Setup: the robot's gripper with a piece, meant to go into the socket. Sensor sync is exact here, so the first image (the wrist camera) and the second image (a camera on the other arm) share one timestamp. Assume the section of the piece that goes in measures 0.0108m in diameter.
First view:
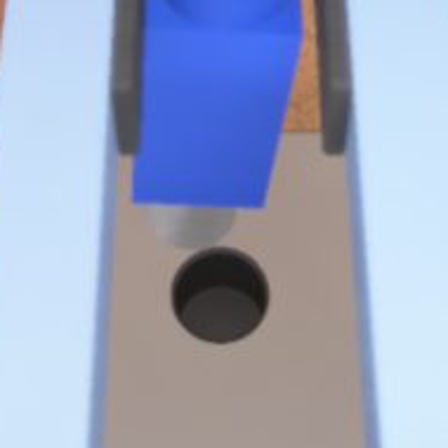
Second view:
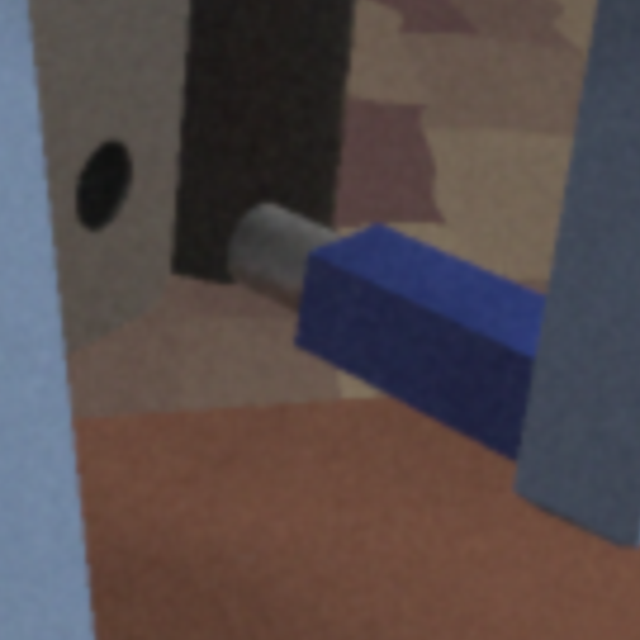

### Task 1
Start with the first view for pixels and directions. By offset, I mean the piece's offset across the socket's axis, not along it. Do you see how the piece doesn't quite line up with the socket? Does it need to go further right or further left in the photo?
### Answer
It needs to go further right.

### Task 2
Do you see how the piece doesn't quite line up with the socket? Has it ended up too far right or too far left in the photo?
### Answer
It's ended up too far left.

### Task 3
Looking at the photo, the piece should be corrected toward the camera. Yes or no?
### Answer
Yes

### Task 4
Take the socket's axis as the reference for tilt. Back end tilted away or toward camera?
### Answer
away

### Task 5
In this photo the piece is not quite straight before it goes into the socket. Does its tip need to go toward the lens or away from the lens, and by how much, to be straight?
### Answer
Away from the lens, 3°

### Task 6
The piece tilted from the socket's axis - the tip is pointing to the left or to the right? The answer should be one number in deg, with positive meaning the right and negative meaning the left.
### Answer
-6

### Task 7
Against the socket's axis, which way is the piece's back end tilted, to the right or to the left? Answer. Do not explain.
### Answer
right
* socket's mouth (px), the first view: [220, 294]
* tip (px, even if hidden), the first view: [189, 208]
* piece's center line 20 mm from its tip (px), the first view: [203, 116]
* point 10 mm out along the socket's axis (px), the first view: [219, 262]
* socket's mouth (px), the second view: [104, 185]
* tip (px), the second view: [253, 243]
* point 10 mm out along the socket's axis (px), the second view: [168, 208]
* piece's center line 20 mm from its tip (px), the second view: [396, 312]
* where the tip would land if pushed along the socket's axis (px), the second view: [118, 194]
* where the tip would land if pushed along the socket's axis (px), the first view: [194, 277]

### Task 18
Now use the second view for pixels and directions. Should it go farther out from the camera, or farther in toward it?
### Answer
Farther in toward the camera, 3.9 mm.

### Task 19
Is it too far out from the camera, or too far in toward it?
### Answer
Too far out from the camera, 3.9 mm.
